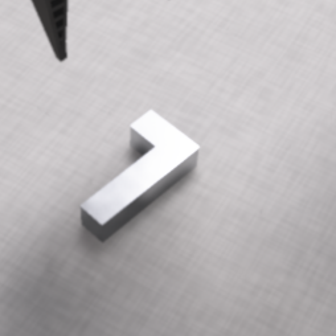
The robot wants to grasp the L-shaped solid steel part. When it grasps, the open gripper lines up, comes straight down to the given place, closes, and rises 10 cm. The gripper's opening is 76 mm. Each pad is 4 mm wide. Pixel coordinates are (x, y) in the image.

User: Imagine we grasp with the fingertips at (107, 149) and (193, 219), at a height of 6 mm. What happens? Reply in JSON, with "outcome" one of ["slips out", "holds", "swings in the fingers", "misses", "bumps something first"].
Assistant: {"outcome": "holds"}
